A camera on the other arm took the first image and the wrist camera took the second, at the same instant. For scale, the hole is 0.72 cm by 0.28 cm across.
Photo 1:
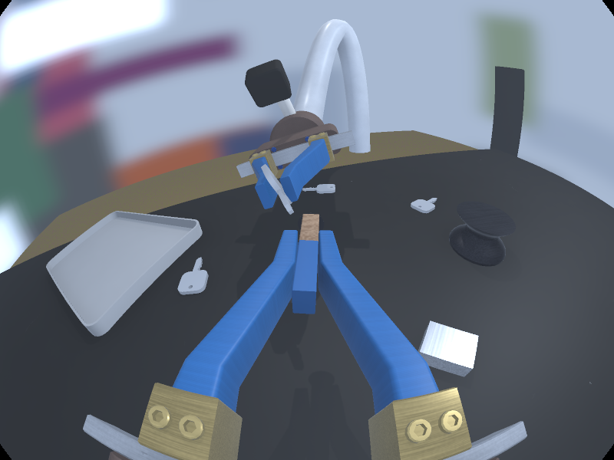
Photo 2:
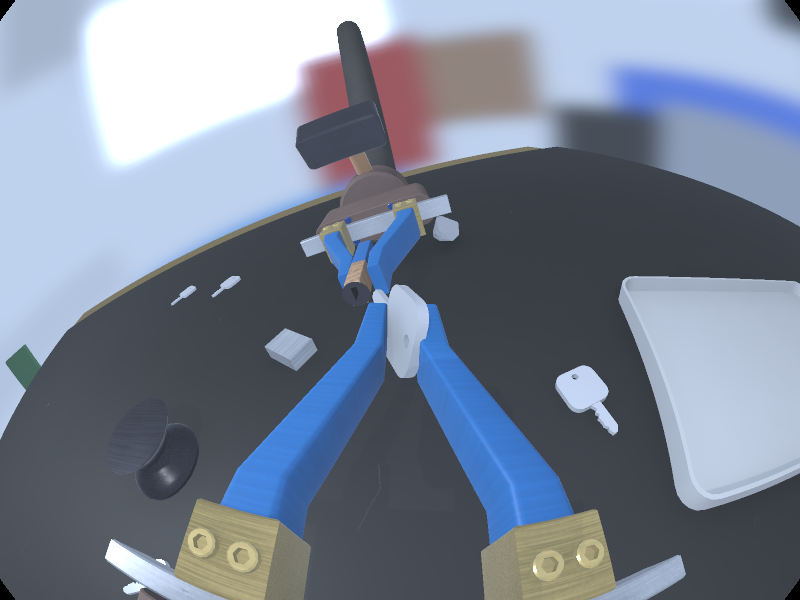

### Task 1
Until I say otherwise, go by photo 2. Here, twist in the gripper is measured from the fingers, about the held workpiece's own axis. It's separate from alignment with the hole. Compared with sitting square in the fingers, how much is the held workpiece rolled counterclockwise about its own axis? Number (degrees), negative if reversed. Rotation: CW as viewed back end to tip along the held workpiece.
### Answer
-10

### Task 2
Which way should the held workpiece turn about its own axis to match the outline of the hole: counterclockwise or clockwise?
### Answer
counterclockwise

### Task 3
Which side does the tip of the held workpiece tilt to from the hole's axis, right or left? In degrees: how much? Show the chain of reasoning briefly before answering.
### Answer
Tip at [375, 295]
30 mm back along its center line: [399, 326]
If it were straight, that would be at [367, 343]
The difference has a component of 27.3 px right
At about 3.05 px/mm, that's 27.3 / 3.05 = 9.0 mm
Its back end leans asin(9.0 / 30) = 17° that way, so its tip points left
=> left, 17°

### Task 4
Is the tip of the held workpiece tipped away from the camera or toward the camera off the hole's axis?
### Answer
away

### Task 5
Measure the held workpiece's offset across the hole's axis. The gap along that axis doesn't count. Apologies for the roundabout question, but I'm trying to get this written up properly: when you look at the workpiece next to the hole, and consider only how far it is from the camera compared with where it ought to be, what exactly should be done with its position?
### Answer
Move it farther from the camera

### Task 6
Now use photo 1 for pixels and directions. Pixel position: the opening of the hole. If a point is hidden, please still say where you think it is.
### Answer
[310, 224]

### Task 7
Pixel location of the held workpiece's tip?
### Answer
[291, 212]

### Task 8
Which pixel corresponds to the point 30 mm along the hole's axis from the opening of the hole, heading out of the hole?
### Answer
[313, 197]

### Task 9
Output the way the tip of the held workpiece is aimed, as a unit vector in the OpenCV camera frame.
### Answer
[0.33, 0.59, -0.74]

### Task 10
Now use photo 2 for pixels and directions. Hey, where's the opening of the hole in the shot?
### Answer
[356, 294]

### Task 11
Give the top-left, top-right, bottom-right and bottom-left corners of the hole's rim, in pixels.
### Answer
[350, 288], [356, 286], [362, 300], [356, 301]

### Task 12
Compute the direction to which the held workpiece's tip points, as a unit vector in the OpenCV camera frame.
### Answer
[-0.33, -0.35, 0.87]

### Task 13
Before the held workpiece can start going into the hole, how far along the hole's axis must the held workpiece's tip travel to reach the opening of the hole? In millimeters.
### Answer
8.0 mm

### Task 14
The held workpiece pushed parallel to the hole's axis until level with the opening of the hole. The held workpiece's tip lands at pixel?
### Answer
[377, 285]

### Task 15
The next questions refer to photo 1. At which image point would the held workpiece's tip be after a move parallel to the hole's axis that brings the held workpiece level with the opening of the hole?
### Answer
[289, 220]
